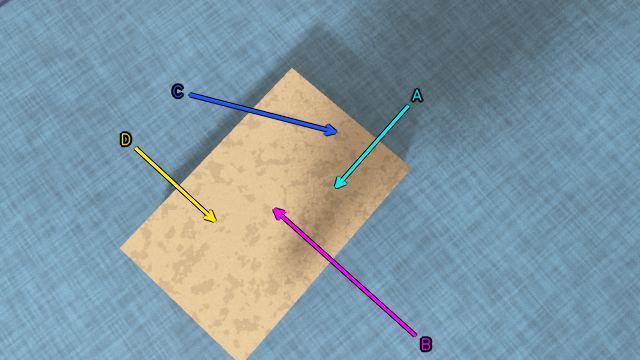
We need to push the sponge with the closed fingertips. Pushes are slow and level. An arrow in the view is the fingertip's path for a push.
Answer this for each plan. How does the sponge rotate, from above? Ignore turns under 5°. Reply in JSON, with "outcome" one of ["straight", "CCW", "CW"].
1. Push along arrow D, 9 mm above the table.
{"outcome": "CCW"}
